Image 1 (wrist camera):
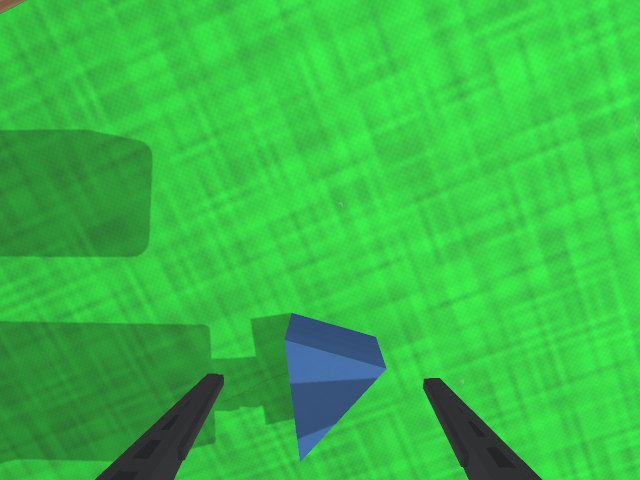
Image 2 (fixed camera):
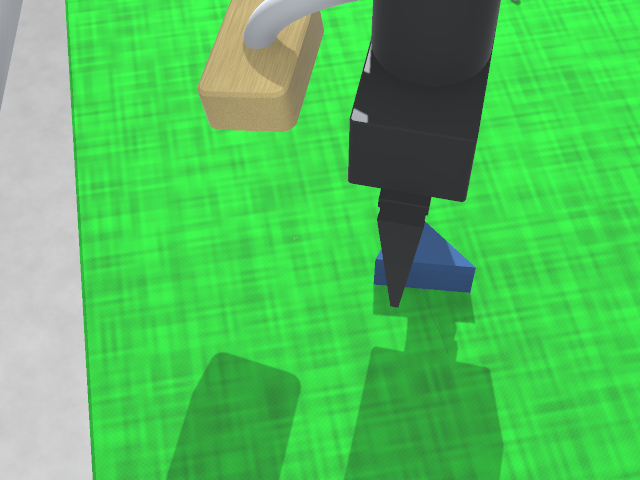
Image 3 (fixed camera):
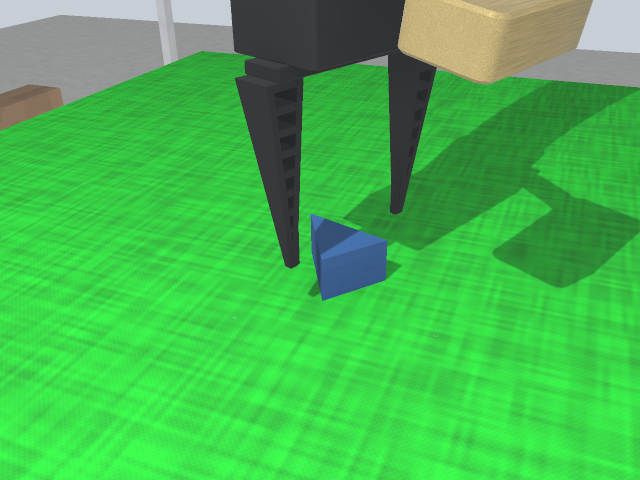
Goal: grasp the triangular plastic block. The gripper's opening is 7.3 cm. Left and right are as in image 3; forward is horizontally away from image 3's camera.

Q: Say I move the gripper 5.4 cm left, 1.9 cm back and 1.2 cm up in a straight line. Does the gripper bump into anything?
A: No
